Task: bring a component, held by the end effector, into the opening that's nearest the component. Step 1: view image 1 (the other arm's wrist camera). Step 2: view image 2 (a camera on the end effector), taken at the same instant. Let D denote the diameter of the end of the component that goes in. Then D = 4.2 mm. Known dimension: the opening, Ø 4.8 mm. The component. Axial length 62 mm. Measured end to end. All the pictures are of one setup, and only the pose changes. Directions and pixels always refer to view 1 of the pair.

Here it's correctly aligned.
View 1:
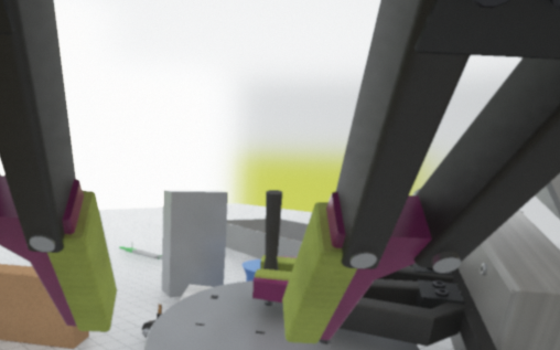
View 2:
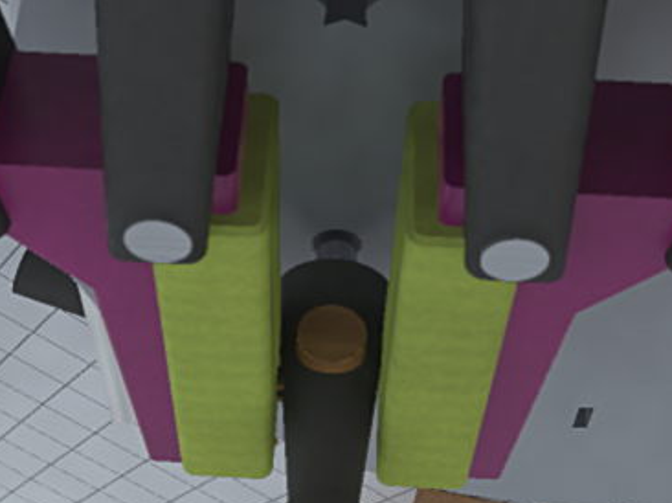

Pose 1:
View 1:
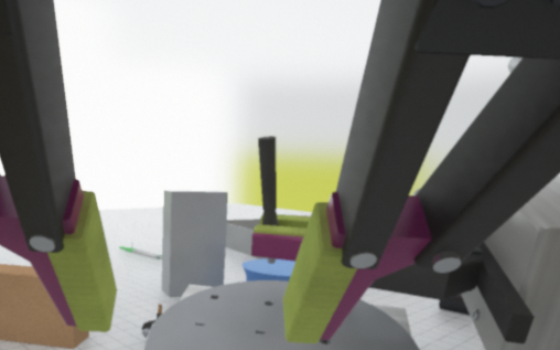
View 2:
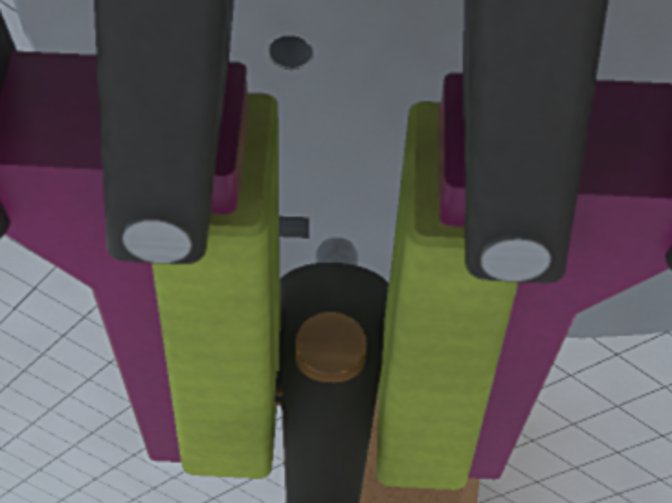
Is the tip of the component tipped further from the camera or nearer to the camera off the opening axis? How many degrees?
nearer, 1 degree

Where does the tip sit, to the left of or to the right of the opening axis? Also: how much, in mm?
right, 0.3 mm

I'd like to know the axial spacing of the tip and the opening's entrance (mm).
27.4 mm

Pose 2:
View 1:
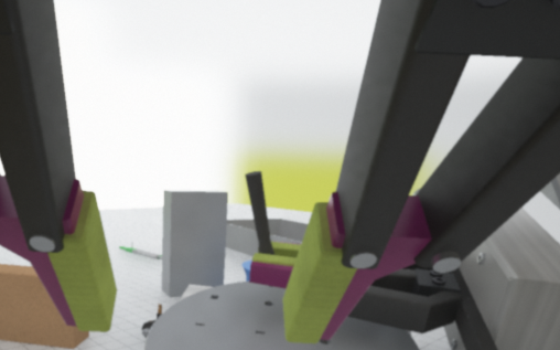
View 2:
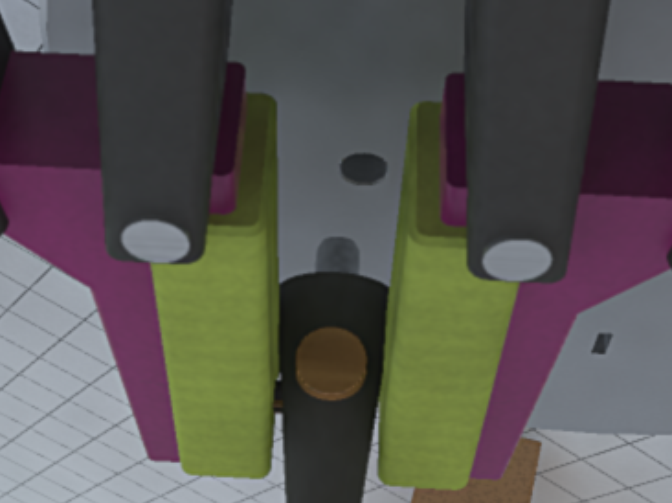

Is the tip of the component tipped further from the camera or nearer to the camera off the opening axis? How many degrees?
nearer, 2 degrees

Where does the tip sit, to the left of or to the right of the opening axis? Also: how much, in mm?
right, 1.1 mm

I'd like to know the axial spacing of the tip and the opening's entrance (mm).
9.9 mm

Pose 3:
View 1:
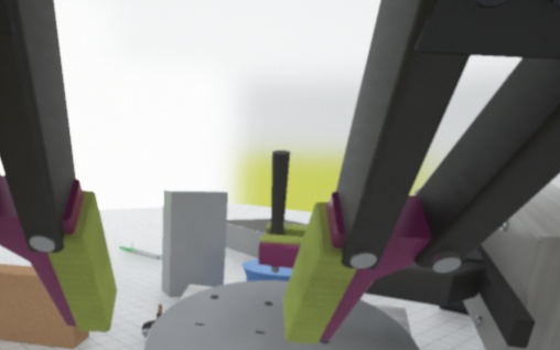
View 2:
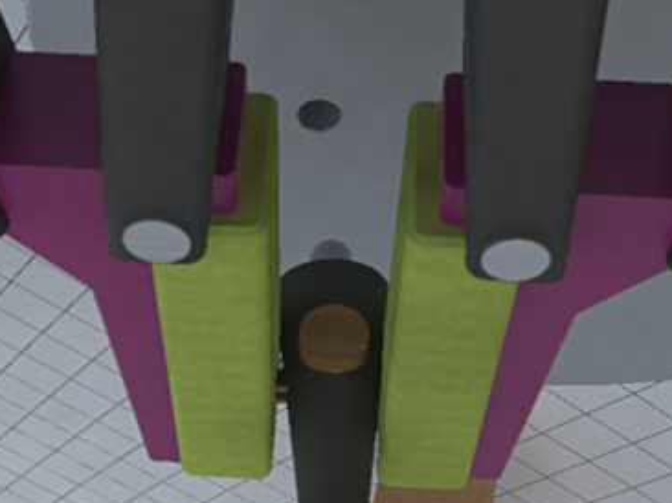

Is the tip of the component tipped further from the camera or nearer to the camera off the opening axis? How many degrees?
further, 2 degrees

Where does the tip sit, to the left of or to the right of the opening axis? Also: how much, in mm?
right, 2.4 mm

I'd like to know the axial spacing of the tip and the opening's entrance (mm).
20.4 mm
